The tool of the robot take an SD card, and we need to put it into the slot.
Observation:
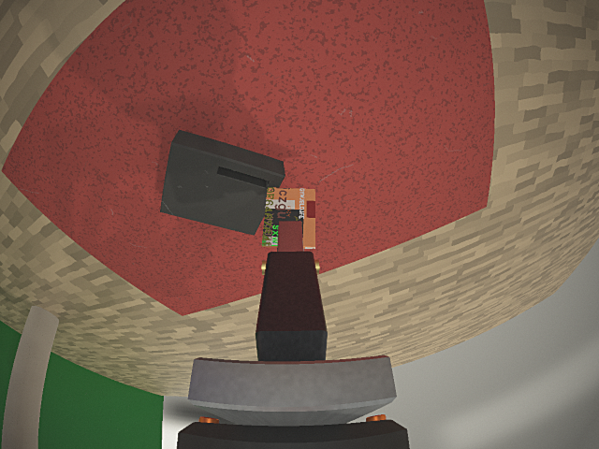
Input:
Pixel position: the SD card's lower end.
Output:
[291, 189]
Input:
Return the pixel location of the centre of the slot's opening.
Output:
[243, 177]
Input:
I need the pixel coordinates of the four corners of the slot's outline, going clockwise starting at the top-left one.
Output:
[218, 166], [269, 181], [266, 188], [216, 174]
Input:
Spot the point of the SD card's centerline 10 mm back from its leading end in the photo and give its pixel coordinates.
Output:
[290, 205]
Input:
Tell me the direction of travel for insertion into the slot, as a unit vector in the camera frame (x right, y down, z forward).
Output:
[-0.10, -0.71, 0.70]
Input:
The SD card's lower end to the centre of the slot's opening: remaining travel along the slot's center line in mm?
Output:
2.0 mm
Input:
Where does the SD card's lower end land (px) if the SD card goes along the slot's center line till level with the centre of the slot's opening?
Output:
[290, 186]
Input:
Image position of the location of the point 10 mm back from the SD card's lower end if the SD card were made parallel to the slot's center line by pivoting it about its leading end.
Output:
[293, 201]
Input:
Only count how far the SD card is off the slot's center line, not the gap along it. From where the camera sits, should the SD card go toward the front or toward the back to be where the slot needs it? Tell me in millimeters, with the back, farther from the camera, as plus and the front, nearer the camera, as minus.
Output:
-7.2 mm
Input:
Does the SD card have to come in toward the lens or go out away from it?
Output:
in
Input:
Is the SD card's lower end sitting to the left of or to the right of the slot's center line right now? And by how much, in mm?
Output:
Right, 23.8 mm
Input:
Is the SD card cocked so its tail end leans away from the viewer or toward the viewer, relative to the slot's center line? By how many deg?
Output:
Away, 17 deg
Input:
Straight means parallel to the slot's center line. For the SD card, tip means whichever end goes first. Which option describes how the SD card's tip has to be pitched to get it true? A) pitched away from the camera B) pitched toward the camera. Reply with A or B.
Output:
A
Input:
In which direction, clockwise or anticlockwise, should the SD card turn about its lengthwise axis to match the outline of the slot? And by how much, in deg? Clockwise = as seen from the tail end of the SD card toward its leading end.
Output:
Clockwise, 25 deg
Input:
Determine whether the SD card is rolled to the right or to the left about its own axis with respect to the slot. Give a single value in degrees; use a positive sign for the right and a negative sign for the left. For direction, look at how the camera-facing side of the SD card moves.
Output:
-25
